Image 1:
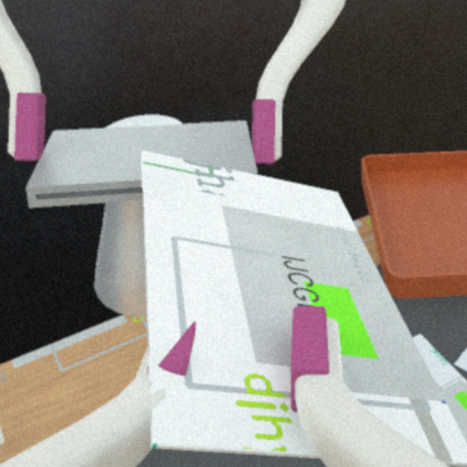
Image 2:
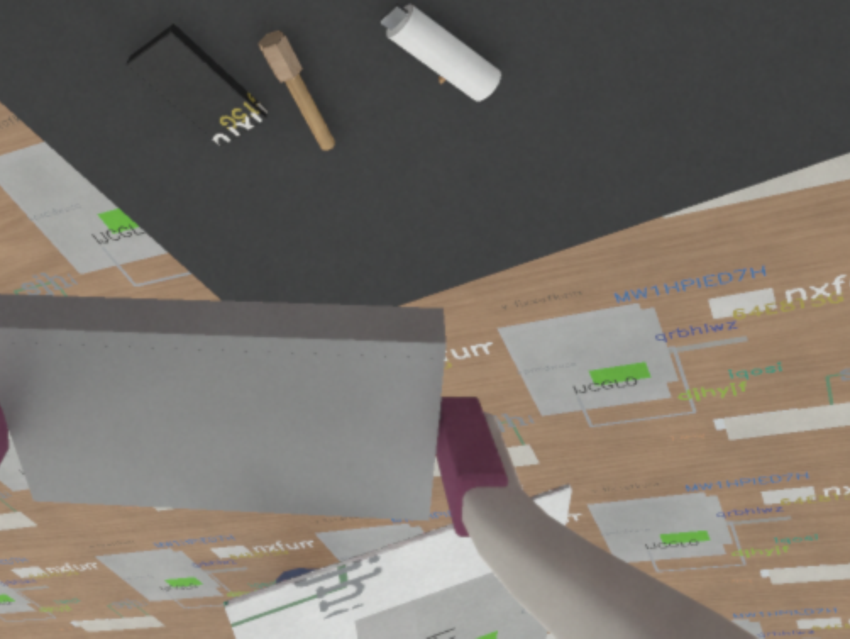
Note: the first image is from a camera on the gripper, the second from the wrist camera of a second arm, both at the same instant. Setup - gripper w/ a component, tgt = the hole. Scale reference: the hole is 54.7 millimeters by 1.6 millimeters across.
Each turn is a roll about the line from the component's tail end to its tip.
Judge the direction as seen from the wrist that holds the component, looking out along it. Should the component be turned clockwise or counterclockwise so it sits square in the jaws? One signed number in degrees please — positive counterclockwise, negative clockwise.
21
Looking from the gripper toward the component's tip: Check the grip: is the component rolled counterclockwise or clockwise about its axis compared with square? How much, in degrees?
Clockwise, 21 deg
